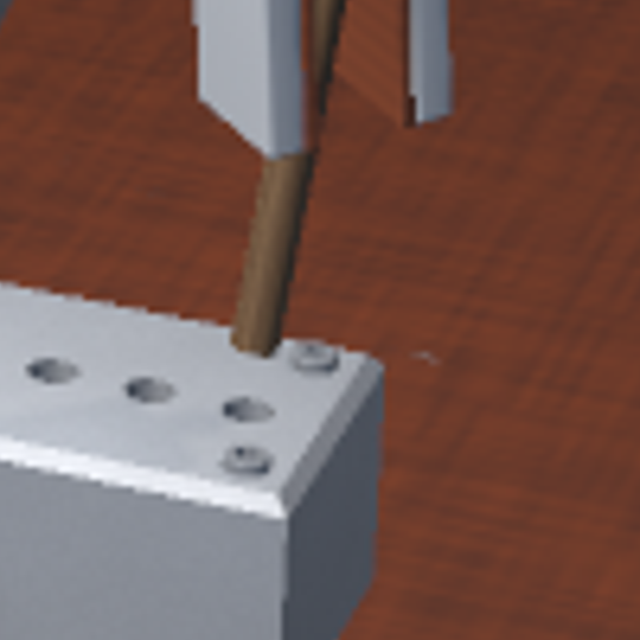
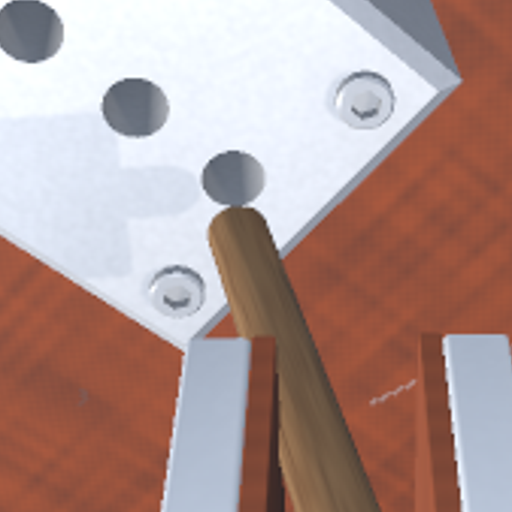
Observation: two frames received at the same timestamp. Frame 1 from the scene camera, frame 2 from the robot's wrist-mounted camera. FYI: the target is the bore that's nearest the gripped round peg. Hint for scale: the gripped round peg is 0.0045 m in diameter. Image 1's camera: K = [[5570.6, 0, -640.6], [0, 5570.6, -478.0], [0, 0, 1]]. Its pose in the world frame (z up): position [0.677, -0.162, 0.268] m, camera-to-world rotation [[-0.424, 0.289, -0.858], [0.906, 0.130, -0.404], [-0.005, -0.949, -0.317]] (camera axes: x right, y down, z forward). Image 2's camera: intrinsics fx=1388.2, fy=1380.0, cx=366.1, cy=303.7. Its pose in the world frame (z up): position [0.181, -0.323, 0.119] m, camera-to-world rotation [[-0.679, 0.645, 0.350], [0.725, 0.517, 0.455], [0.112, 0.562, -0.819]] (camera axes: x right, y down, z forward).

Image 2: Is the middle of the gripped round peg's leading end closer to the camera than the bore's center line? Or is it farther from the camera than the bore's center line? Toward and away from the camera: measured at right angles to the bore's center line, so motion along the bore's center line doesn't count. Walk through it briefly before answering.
Image 2: leading end at (237,232), bore at (233,179)
Image 1: leading end at (254,346), bore at (248,410)
Let g be the gap along the axis, d the offset away from image 2's camera, and s the offset to the right in image 2
s ≈ 0.0 mm
In image 2 it looks 3.9 mm out along the axis: 0.49 g + 0.87 d = 3.9
In image 1 it looks 5.9 mm out along the axis: 0.89 g - 0.4 d + 0.22 s = 5.9
Solving: g = 6.9 mm, d = 0.6 mm
Answer: Farther
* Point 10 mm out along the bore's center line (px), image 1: (252,313)
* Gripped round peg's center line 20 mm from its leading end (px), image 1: (292,147)
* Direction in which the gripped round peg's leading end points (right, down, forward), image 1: [-0.13, 0.95, 0.27]
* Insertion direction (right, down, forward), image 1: [0.00, 0.95, 0.32]
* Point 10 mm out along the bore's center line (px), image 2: (238,246)
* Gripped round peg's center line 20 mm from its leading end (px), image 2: (295,393)
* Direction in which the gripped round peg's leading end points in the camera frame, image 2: [-0.25, -0.55, 0.80]
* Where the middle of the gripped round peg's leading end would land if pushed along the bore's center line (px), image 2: (234,186)
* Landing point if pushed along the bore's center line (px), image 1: (251,413)
